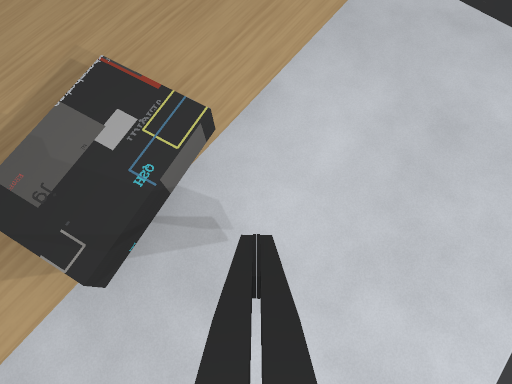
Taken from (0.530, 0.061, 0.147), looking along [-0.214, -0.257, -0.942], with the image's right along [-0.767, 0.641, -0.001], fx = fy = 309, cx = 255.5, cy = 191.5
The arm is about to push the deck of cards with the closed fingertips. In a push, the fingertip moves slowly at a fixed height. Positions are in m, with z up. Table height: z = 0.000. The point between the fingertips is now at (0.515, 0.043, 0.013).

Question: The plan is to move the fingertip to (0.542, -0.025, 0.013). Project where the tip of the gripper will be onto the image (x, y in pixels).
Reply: (119, 170)

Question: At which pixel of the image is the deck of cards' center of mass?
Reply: (103, 163)

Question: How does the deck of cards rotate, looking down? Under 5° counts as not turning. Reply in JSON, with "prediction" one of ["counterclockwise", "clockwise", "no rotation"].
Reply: {"prediction": "no rotation"}
